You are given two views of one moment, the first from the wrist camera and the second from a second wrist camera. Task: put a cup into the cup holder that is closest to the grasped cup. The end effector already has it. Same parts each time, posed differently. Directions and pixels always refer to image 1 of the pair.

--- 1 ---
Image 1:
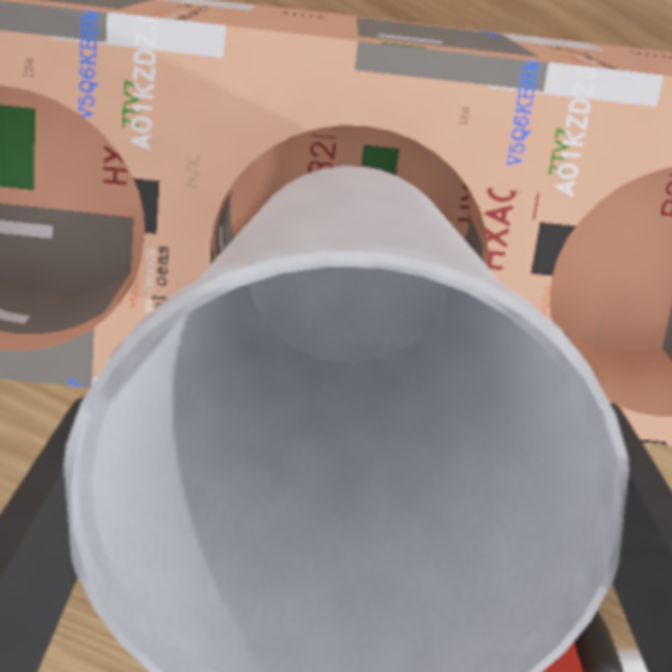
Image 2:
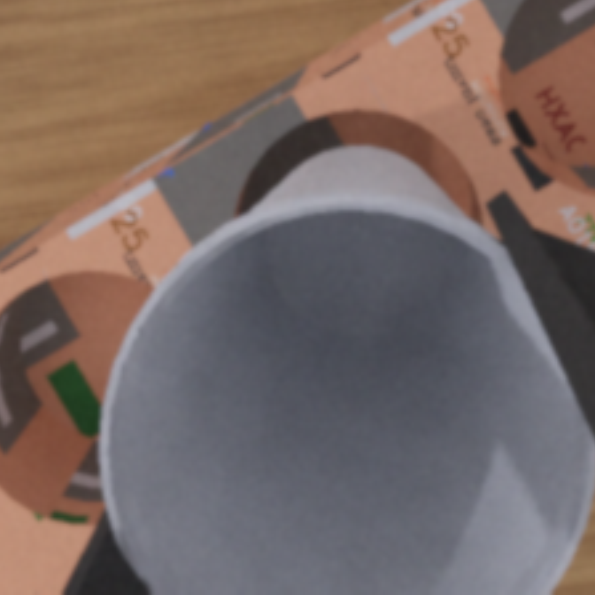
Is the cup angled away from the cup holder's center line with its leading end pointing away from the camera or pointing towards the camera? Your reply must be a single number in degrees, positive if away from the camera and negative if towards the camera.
0
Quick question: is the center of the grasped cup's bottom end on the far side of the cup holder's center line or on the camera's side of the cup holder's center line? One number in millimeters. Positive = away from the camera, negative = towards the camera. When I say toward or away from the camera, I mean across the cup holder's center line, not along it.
0.0
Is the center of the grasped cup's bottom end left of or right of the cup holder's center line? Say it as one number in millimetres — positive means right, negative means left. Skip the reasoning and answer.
0.0
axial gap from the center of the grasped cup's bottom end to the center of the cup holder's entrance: 3.6 mm

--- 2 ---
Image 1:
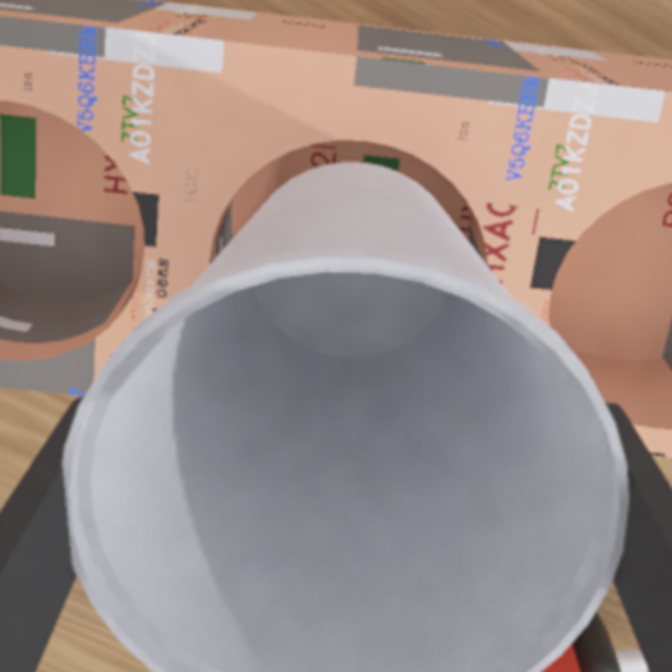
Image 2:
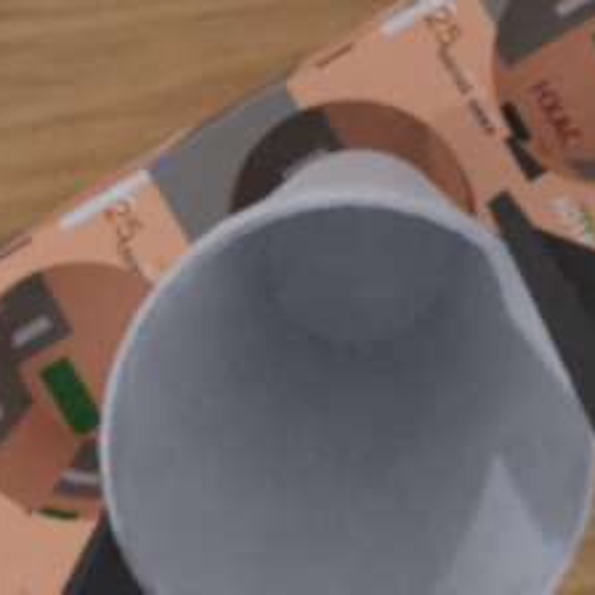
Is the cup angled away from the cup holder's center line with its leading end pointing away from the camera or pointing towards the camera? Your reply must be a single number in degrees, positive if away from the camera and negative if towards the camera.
0
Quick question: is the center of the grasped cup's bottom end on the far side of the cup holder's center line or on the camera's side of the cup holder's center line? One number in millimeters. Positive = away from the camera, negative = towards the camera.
-3.5
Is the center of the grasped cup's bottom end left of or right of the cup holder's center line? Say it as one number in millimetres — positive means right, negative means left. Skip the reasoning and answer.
0.5
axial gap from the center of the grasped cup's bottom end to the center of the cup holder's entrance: 3.2 mm

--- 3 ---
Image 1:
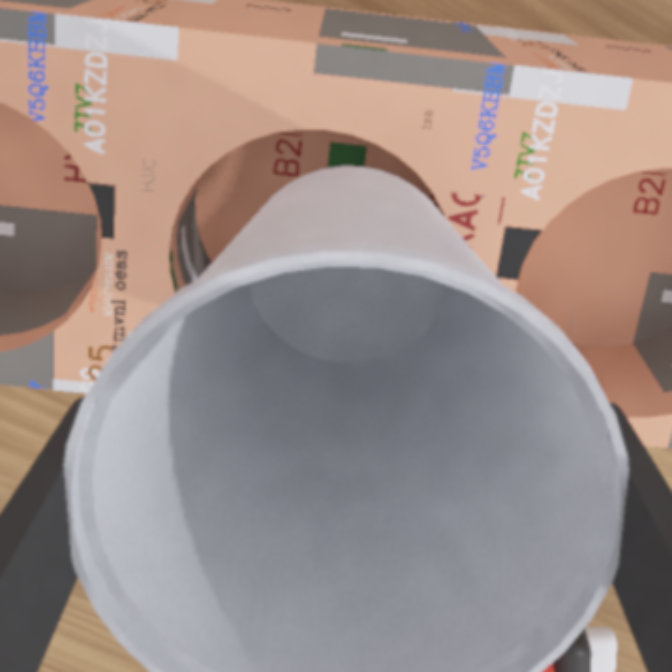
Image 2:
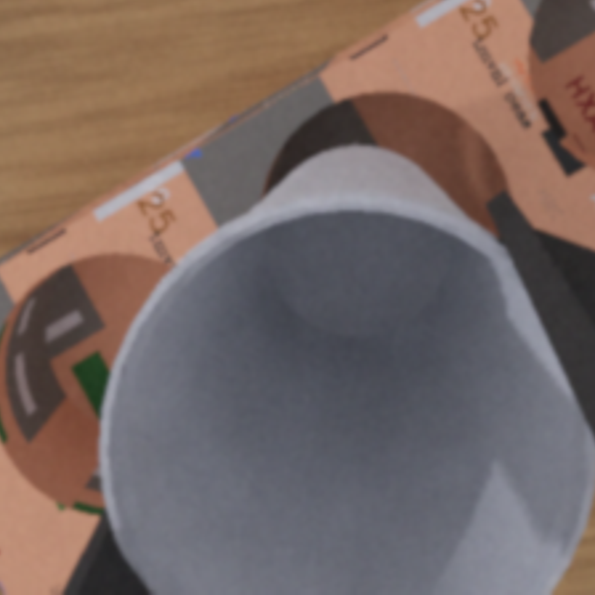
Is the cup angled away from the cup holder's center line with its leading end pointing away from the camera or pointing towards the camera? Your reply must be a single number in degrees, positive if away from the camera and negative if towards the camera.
3
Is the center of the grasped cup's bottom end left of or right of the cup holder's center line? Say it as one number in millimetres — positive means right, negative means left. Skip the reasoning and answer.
7.0
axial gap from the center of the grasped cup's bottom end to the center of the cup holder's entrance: 1.2 mm

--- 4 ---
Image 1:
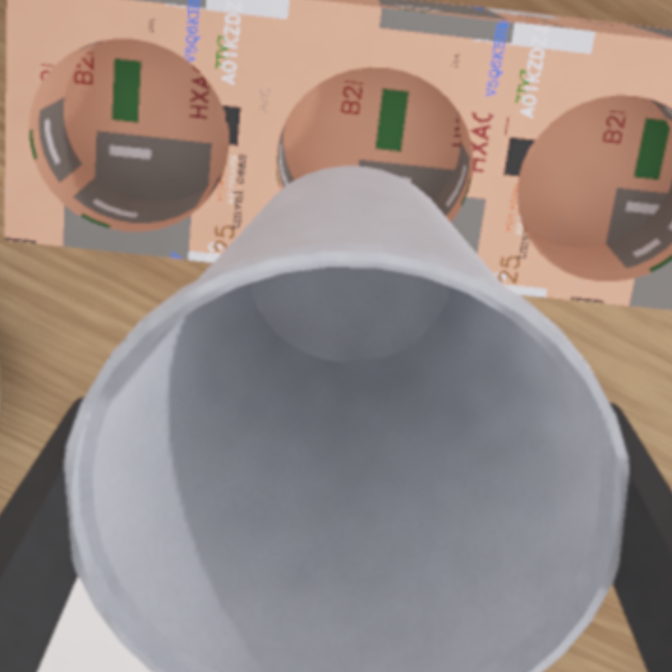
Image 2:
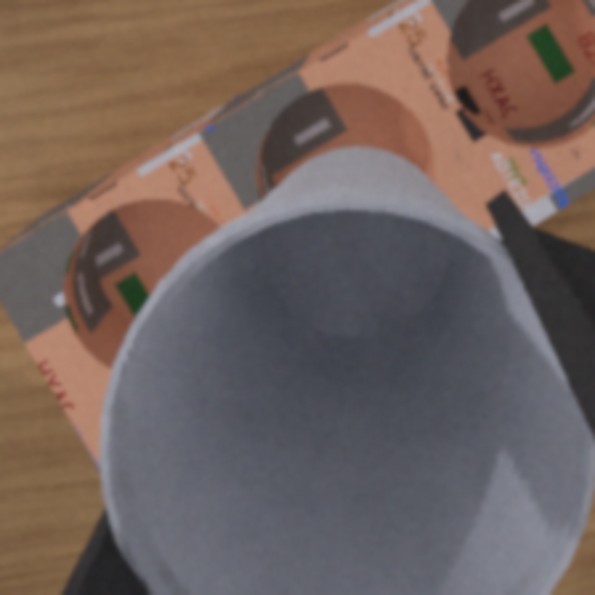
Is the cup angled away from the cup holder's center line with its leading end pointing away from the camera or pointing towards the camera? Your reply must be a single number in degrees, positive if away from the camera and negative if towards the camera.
0
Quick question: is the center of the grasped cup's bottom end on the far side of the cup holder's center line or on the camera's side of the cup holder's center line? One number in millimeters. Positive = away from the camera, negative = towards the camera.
0.7
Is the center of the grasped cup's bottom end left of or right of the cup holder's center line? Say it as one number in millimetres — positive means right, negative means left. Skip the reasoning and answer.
-6.1
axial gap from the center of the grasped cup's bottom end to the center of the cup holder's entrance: 60.3 mm

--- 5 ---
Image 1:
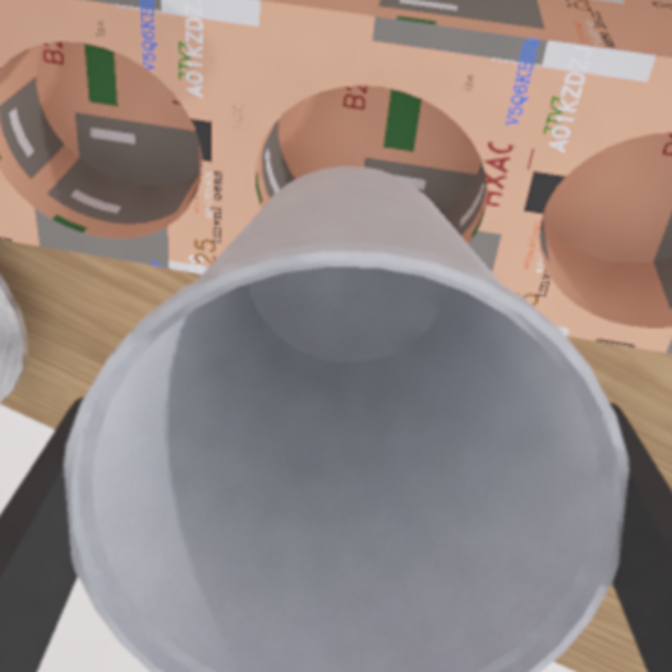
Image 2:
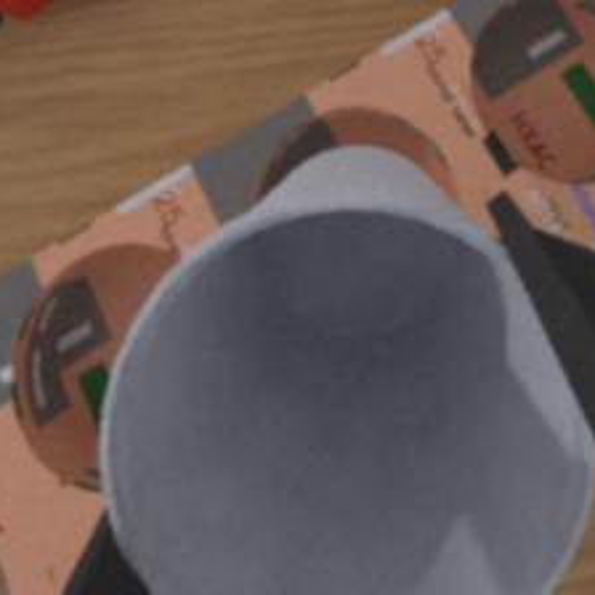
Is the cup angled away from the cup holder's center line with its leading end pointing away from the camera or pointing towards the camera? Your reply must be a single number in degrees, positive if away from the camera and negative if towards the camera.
16
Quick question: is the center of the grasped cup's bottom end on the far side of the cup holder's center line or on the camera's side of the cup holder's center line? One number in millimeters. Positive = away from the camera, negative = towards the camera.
-4.1
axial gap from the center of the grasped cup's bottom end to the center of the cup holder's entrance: 31.5 mm
